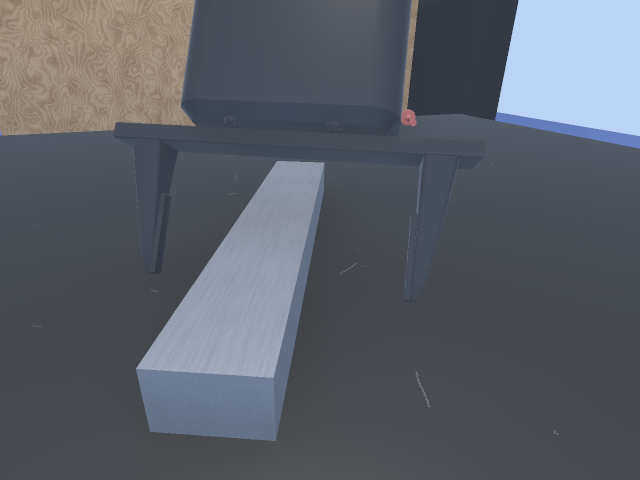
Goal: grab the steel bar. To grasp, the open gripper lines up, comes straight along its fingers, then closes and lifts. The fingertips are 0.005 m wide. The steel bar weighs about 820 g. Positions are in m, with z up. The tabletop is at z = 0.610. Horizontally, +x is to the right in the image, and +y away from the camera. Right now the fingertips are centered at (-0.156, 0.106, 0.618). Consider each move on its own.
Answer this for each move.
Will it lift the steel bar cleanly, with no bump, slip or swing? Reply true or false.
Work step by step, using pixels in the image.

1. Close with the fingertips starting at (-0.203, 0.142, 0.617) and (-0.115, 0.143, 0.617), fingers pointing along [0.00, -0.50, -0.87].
Open fingertips: (173, 242) and (379, 245)
Their height above the table: 0.007 m
Way in: clear.
The fingers overlap it by 0.016 m from their tips.
Width at the pads: 0.030 m
Once gripped, the pads press on it about 5° from head-on.
Weight: about 820 g
Center of mass: (276, 235)
The pads can hold that.
Answer: true

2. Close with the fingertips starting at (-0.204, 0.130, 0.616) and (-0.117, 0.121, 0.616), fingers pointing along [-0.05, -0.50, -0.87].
Open fingertips: (161, 256) and (382, 271)
Their height above the table: 0.006 m
Way in: clear.
The fingers overlap it by 0.016 m from their tips.
Width at the pads: 0.029 m
Once gripped, the pads press on it head-on.
Weight: about 820 g
Center of mass: (276, 235)
The pads can hold that.
Answer: true

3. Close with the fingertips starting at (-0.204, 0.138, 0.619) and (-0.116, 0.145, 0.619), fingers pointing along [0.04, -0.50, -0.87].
Open fingertips: (168, 242) and (377, 239)
Their height above the table: 0.009 m
Way in: clear.
The fingers overlap it by 0.013 m from their tips.
Width at the pads: 0.030 m
Once gripped, the pads press on it about 10° from head-on.
Weight: about 820 g
Center of mass: (276, 235)
The pads can hold that.
Answer: true

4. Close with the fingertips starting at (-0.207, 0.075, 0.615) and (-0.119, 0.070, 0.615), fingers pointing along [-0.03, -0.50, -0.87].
Open fingertips: (81, 349) and (399, 367)
Their height above the table: 0.005 m
Way in: clear.
The fingers overlap it by 0.017 m from their tips.
Width at the pads: 0.029 m
Once gripped, the pads press on it head-on.
Weight: about 820 g
Center of mass: (276, 235)
That's more twist than the pads can resist.
Answer: false

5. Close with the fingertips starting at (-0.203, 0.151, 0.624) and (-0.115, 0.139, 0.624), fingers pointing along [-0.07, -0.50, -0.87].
Open fingertips: (180, 219) and (381, 233)
Their height above the table: 0.014 m
Way in: clear.
The fingers overlap it by 0.008 m from their tips.
Width at the pads: 0.030 m
Once gripped, the pads press on it head-on.
Weight: about 820 g
Center of mass: (276, 235)
The pads can hold that.
Answer: true
